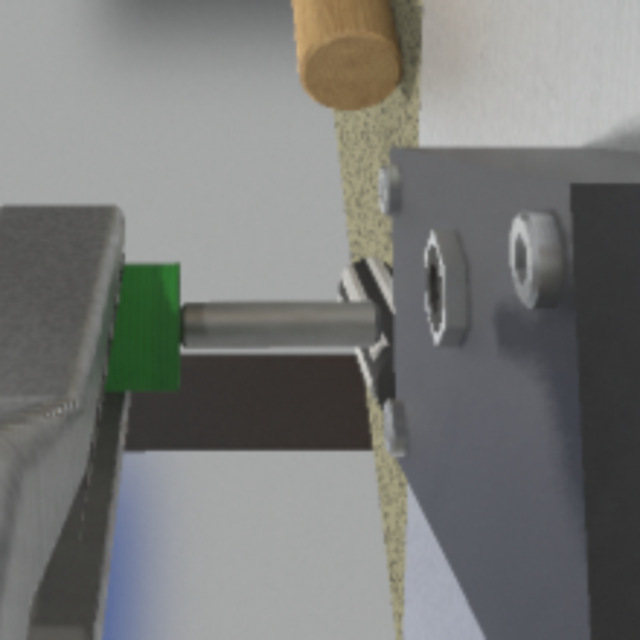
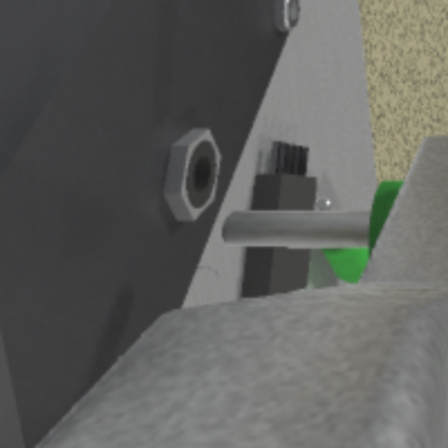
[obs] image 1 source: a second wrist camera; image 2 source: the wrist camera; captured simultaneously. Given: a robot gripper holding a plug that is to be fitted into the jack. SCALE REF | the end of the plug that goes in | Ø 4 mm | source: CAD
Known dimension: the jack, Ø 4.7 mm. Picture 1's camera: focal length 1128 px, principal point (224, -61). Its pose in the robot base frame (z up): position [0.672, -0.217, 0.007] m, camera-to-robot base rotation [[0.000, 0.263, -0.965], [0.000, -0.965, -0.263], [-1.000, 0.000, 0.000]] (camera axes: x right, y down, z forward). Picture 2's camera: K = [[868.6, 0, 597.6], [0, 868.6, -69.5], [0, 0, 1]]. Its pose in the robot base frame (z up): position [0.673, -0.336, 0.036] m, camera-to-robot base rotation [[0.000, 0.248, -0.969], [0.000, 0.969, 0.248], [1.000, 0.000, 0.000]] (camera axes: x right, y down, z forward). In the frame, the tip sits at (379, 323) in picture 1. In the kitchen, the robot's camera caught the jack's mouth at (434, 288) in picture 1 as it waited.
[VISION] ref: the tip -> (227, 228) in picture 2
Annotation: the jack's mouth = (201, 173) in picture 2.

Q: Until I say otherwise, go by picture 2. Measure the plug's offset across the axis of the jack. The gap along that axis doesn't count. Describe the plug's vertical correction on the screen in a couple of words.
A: Move it up
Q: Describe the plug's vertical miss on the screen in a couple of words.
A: Too far down
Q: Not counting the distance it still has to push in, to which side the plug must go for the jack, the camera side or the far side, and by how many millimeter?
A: To the far side, 6.5 mm.
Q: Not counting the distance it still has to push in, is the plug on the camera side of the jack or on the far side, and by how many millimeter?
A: On the camera side, 6.5 mm.
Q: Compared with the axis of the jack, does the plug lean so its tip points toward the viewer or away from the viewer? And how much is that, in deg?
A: 0.6 degrees away
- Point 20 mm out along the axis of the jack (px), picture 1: (230, 288)
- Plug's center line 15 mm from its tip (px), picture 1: (212, 325)
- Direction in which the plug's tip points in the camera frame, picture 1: [1.00, -0.01, 0.01]
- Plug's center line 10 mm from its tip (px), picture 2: (312, 228)
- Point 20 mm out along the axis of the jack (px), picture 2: (360, 173)
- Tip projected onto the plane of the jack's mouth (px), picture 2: (170, 228)
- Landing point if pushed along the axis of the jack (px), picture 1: (453, 323)
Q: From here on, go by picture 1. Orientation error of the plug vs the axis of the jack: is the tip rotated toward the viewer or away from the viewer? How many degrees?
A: 0.3 degrees away
